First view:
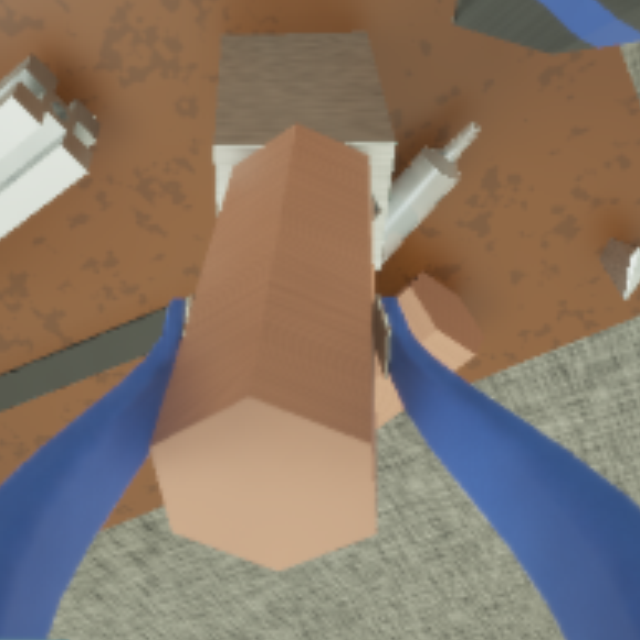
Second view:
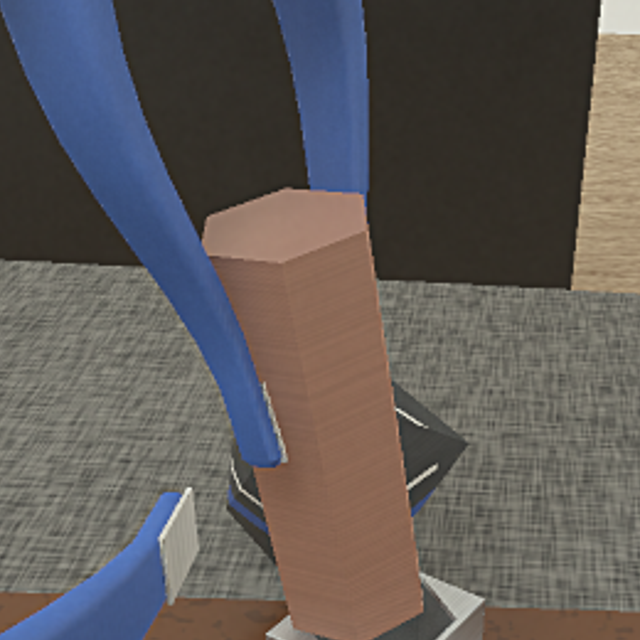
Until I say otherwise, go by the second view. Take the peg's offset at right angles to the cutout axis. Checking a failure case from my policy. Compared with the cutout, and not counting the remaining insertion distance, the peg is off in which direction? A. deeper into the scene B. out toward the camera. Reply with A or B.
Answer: A
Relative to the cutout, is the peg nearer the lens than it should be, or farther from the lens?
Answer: Farther
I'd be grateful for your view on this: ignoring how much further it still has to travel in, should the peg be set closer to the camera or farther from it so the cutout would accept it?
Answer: closer
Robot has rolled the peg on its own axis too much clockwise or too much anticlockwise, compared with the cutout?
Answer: clockwise
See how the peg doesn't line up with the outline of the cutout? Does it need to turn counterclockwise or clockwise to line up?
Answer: counterclockwise
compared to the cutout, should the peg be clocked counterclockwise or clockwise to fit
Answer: counterclockwise
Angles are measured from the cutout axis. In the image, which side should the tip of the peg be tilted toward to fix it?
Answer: Left
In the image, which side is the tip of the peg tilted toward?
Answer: Right
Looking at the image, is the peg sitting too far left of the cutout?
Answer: Yes
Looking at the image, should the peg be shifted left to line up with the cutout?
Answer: No
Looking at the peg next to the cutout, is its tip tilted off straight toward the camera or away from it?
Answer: Its tip is tilted off away from the camera.
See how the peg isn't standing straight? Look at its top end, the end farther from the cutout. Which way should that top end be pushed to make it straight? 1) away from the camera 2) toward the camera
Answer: 1
